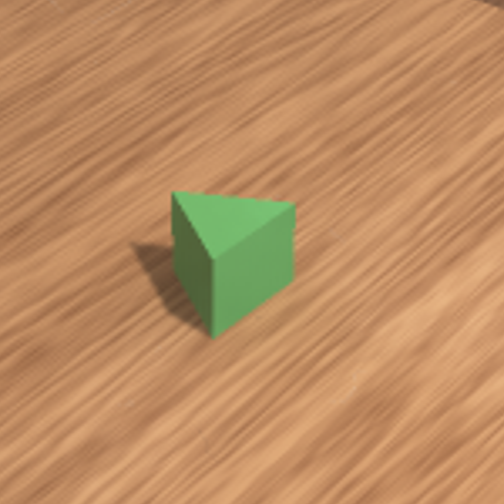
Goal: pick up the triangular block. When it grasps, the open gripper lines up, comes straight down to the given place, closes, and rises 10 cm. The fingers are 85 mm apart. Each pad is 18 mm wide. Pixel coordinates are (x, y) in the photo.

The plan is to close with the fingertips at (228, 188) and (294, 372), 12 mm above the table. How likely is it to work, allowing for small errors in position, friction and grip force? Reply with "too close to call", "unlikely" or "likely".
too close to call
